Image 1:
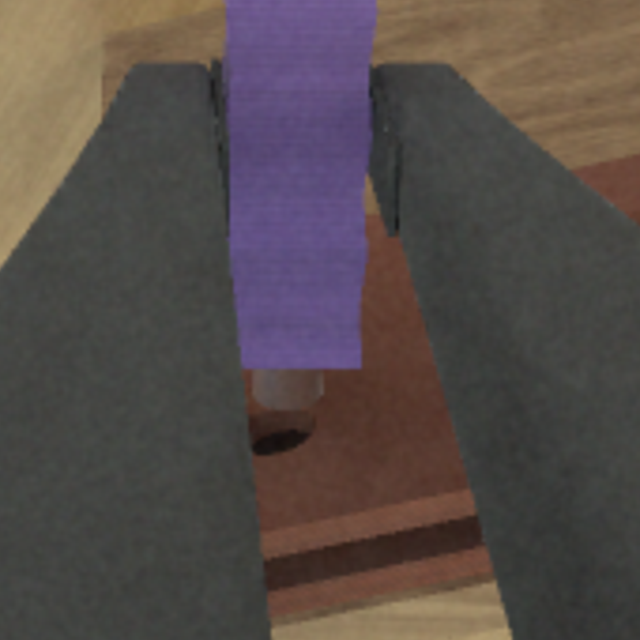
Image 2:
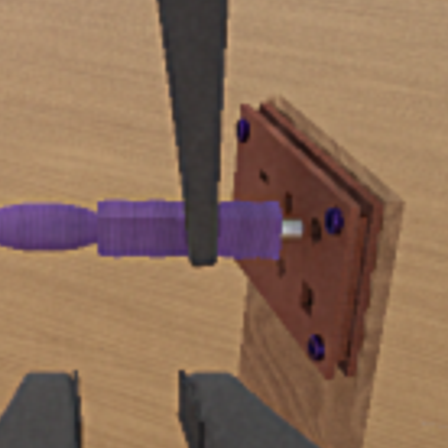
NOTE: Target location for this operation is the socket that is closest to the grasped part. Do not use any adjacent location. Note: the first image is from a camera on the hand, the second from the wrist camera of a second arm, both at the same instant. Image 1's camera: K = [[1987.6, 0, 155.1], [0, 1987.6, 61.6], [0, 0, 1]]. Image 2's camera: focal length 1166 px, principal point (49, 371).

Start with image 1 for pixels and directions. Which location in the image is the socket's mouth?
(275, 429)
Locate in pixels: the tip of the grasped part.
(286, 393)
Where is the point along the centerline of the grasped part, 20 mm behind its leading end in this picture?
(292, 158)
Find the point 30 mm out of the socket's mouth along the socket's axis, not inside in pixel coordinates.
(184, 89)
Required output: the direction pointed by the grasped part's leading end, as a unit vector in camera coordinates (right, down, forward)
[0.00, 0.93, 0.38]
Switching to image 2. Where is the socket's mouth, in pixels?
(315, 231)
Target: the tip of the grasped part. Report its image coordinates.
(300, 230)
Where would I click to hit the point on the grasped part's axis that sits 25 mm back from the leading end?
(193, 229)
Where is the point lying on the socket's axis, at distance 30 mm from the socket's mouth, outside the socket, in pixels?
(191, 241)
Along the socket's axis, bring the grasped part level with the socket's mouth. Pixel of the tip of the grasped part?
(313, 229)
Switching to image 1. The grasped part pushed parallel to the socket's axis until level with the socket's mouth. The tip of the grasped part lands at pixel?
(294, 424)
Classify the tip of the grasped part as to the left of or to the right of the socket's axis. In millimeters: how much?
1.5 mm right
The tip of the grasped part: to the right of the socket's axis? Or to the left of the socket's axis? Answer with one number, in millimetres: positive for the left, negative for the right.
-1.5
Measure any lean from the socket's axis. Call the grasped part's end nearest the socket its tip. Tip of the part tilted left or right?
Left
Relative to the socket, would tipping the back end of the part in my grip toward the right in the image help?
No
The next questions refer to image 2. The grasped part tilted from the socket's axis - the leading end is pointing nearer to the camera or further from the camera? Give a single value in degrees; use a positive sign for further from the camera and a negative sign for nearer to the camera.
-13
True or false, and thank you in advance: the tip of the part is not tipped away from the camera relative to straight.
True
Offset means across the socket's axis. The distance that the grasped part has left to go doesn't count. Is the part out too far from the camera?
Yes
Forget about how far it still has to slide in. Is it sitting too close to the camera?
No
